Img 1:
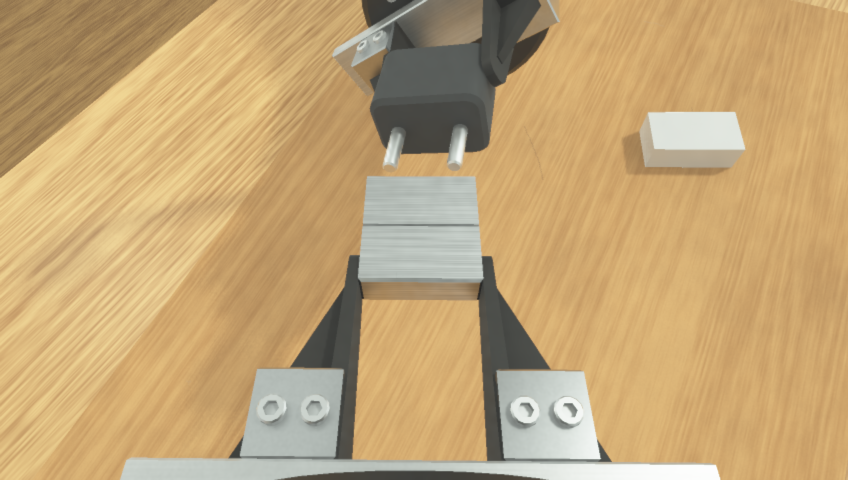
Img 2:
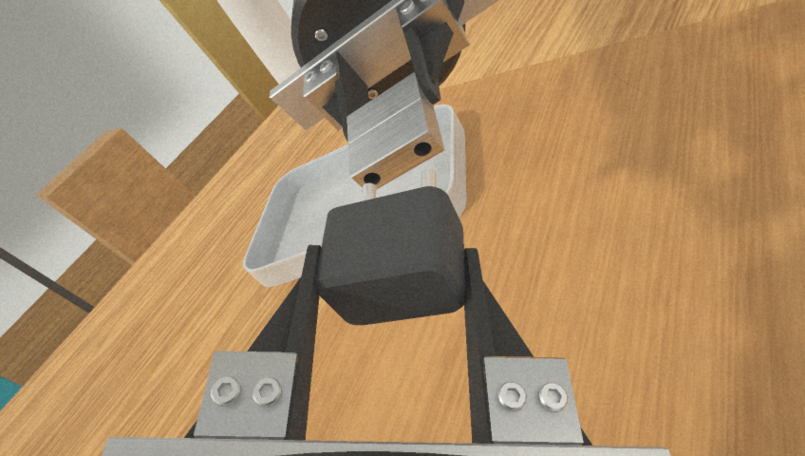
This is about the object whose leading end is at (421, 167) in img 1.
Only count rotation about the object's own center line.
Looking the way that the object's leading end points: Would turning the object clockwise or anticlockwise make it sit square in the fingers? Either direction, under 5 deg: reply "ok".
Clockwise
